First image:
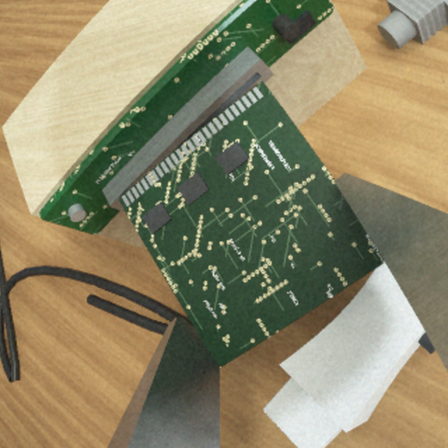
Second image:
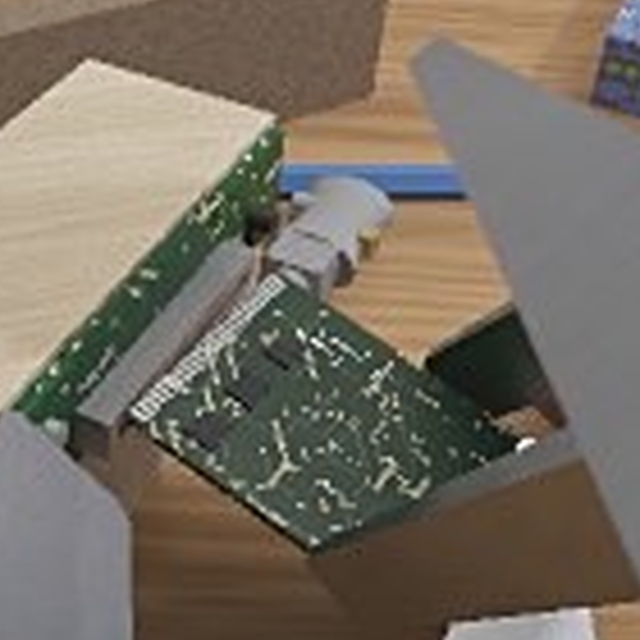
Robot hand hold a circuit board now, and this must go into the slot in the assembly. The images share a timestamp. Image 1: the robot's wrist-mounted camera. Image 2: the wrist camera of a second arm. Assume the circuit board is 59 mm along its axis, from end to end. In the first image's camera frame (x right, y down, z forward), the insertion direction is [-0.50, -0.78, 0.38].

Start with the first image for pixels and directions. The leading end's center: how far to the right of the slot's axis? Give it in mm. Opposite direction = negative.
-0.9
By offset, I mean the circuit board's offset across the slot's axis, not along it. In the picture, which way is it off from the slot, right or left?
left
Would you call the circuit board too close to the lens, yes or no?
Yes
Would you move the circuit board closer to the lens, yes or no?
No
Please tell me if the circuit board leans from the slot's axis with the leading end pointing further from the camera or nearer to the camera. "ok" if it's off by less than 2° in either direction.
nearer
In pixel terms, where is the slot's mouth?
[189, 139]
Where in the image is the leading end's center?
[186, 141]
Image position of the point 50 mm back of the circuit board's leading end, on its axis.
[282, 290]
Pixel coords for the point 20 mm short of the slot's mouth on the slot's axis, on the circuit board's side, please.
[221, 186]
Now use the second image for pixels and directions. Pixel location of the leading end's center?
[203, 338]
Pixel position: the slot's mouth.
[188, 348]
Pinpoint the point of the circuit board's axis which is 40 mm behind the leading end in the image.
[380, 461]
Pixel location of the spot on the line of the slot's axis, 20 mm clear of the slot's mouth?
[285, 383]
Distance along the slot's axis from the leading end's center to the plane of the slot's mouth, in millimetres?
2.9 mm
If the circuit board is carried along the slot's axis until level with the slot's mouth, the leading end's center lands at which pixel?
[189, 333]
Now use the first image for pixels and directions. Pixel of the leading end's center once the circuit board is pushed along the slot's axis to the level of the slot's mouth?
[182, 135]
